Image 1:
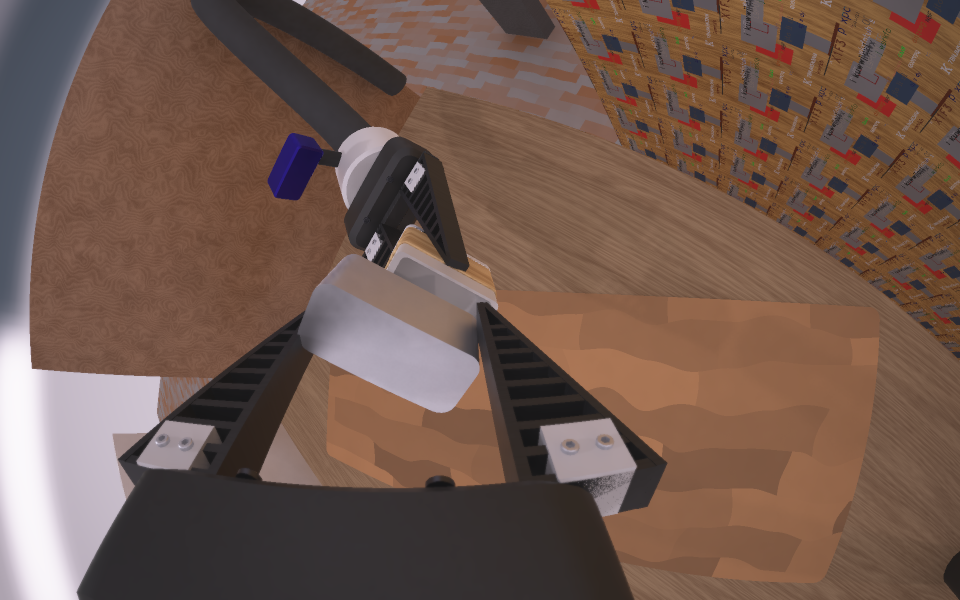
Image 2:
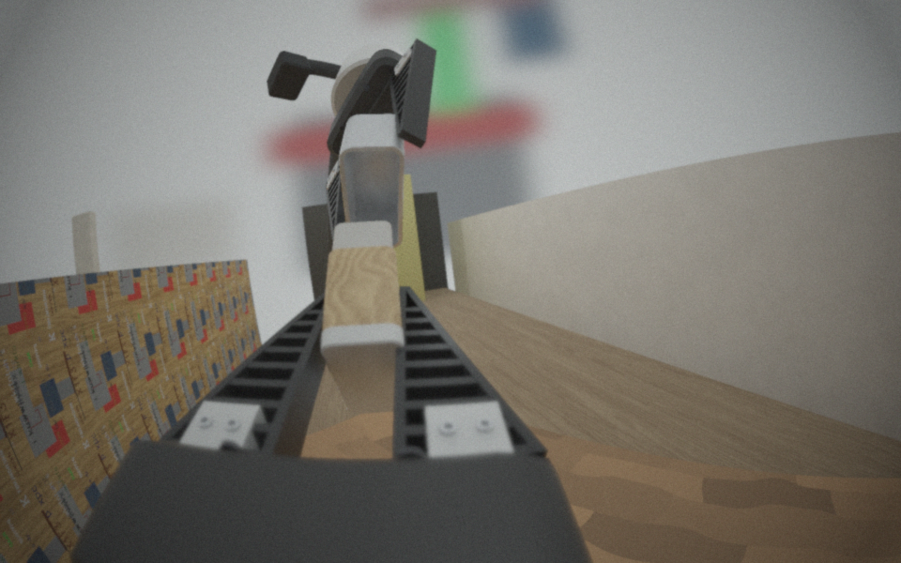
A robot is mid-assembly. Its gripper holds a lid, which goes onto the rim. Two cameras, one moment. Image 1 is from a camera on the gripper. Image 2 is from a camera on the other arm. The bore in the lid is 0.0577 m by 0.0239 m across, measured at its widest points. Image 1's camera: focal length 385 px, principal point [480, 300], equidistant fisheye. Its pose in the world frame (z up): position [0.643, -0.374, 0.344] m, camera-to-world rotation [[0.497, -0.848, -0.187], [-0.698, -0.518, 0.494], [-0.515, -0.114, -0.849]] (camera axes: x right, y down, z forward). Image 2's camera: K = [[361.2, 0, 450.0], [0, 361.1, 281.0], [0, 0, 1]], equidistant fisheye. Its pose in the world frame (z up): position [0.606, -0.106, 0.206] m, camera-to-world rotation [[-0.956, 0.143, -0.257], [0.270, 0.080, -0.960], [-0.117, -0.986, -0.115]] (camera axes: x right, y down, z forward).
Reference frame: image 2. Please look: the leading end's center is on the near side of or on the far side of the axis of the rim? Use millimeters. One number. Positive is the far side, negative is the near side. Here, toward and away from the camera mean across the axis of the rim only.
-15.9
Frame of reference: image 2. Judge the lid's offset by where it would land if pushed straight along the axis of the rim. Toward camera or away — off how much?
15.9 mm toward the camera.
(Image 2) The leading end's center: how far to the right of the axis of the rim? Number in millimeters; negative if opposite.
+2.4
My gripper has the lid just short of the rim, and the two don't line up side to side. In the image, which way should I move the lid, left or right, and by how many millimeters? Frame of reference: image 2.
Left, 2.4 mm
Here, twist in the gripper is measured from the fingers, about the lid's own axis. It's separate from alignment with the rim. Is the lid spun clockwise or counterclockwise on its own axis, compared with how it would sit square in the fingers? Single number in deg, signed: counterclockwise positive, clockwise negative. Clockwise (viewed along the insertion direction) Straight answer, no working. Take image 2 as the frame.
-30
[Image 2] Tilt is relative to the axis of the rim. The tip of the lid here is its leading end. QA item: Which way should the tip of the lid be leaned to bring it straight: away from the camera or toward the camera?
The tip should be leaned 2° toward the camera.
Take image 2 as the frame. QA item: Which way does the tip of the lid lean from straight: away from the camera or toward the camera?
The tip leans 2° away from the camera.
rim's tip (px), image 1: [439, 296]
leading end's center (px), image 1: [400, 312]
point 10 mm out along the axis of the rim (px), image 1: [438, 305]
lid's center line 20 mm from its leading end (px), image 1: [392, 336]
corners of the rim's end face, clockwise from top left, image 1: [398, 249], [500, 304], [476, 340], [376, 288]
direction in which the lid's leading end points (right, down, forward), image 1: [-0.03, -0.40, 0.92]
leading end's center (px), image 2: [373, 203]
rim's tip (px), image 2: [367, 270]
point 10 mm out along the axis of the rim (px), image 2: [367, 254]
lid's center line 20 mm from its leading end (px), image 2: [374, 179]
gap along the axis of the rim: 28.0 mm
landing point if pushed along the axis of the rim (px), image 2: [373, 244]
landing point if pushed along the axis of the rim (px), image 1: [407, 287]
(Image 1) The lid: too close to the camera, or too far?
Too close
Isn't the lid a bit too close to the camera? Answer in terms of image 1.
Yes
